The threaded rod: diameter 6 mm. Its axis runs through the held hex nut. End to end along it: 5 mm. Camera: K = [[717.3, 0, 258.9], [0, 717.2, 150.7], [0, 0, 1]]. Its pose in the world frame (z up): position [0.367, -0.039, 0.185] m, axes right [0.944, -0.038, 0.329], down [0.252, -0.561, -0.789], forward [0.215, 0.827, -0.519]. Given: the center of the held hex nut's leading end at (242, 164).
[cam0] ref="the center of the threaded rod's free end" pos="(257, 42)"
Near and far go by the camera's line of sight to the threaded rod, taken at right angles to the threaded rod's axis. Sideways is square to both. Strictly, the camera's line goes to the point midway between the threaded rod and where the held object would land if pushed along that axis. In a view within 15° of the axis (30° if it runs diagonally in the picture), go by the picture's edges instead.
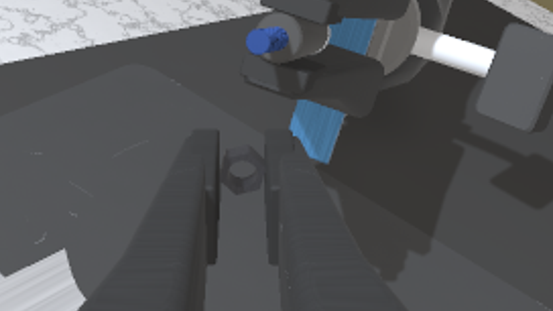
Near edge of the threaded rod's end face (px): (268, 36)
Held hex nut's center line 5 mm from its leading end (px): (242, 174)
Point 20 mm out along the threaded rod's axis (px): (232, 46)
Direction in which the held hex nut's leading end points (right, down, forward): [-0.02, -0.42, 0.91]
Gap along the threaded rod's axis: 2.8 mm
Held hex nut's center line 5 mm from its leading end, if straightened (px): (236, 169)
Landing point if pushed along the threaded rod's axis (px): (245, 162)
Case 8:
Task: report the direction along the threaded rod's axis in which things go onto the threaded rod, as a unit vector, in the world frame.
[0.40, 0.88, -0.26]
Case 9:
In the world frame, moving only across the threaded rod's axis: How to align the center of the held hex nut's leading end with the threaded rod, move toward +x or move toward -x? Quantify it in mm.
-x, 5.6 mm
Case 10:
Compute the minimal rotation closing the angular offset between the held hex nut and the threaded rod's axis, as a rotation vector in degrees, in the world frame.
[-7, -2, -20]
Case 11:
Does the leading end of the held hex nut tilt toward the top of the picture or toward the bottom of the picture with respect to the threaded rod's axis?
Up
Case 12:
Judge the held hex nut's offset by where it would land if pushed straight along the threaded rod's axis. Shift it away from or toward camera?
Toward
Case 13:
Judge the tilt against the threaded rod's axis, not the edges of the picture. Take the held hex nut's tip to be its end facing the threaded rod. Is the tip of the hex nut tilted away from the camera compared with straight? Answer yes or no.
yes
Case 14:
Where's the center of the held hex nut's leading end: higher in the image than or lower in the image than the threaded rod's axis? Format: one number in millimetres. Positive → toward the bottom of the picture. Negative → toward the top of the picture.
24.0
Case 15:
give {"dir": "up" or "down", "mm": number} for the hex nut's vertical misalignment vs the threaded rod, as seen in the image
{"dir": "down", "mm": 24.0}
